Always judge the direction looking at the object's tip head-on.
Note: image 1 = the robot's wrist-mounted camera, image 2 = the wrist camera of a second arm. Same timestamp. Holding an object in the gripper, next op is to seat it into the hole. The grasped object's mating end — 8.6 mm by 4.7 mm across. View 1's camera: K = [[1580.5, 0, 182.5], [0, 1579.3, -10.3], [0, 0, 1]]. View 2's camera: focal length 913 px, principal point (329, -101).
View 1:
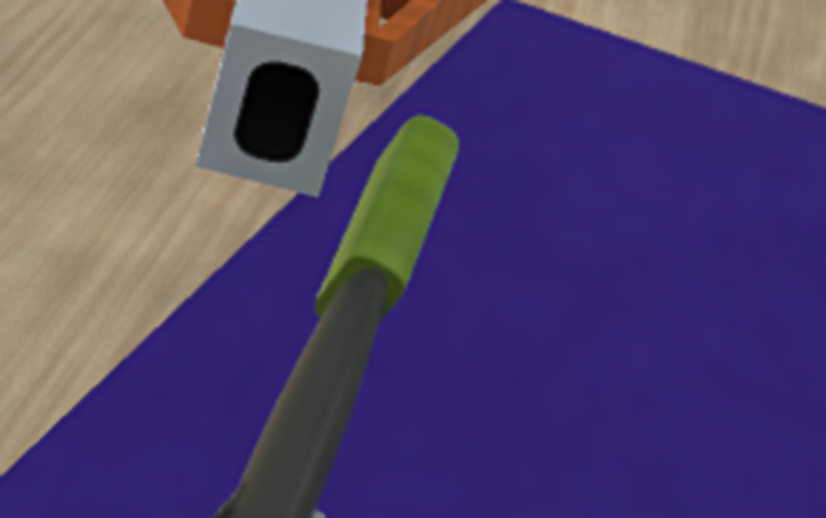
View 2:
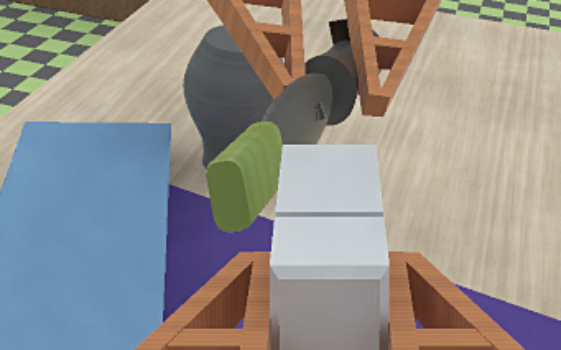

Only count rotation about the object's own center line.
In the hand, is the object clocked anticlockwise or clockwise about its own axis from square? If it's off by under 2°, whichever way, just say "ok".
anticlockwise
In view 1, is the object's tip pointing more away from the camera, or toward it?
away
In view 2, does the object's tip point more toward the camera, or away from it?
toward
